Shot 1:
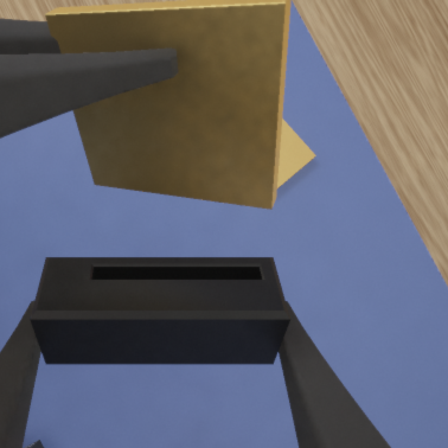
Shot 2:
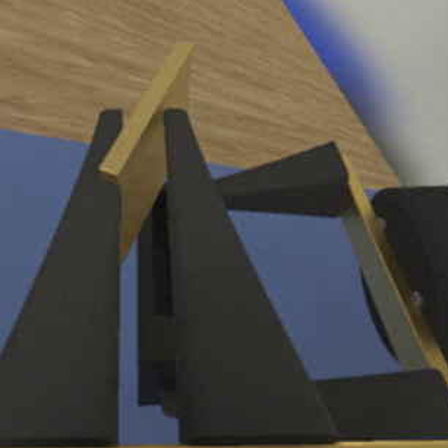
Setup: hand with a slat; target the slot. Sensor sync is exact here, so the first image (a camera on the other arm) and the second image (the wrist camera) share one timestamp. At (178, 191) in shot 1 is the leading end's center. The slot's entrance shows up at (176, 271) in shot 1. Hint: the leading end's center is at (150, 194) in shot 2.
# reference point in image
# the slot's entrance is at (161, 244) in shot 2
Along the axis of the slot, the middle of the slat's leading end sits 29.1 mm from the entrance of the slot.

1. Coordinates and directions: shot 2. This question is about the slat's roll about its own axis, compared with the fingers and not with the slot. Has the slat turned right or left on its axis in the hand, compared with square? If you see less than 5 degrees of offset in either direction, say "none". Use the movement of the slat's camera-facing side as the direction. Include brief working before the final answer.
Across its leading end, its midline runs from (143, 191) to (156, 196)
Square in the fingers, that would run from (142, 194) to (157, 193)
So it's rolled about 24° left
Answer: Left

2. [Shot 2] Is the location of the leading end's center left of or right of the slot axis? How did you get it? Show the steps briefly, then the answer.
Leading end at (150, 194), slot at (161, 244)
Gap along the axis ≈ 29.1 mm
Pushed straight in, it lands at (148, 245)
Its miss has a component of 13.0 px left
Scale that way ≈ 2.57 px/mm
Offset = 13.0 / 2.57 = 5.1 mm
Answer: Left

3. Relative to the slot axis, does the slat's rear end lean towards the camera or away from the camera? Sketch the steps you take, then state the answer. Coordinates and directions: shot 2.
Leading end at (150, 194)
30 mm back along its center line: (151, 139)
If it were straight, that would be at (152, 129)
The difference has a component of 9.1 px towards the camera
At about 2.07 px/mm, that's 9.1 / 2.07 = 4.4 mm
Its rear end leans asin(4.4 / 30) = 8° that way, so its leading end points away from the camera
Answer: Towards

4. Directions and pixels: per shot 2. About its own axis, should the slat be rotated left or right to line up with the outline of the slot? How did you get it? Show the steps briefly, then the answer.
Across its leading end, its midline runs from (143, 191) to (156, 196)
Matched to the slot, that would run from (142, 194) to (157, 193)
So it's rolled about 24° left
Answer: Right

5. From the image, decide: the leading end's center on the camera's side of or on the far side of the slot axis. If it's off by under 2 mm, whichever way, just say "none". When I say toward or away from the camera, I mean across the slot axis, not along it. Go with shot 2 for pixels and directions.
none

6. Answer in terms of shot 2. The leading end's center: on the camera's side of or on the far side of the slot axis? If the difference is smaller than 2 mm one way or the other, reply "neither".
neither

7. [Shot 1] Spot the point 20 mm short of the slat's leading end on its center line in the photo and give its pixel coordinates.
(170, 128)

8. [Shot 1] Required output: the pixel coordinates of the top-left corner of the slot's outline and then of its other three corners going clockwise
(93, 265), (259, 265), (262, 278), (91, 278)

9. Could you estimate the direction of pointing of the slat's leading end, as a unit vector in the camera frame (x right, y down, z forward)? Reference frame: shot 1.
[0.14, 0.68, 0.71]

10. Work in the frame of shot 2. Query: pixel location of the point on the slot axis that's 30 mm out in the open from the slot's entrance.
(164, 191)

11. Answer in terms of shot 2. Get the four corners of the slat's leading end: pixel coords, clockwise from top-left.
(172, 136), (184, 140), (122, 265), (107, 259)

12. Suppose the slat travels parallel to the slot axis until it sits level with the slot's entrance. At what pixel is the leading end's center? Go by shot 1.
(175, 261)

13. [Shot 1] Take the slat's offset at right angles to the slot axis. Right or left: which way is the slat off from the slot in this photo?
It's off to the left.

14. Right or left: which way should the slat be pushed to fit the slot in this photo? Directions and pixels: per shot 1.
It should be pushed to the right.
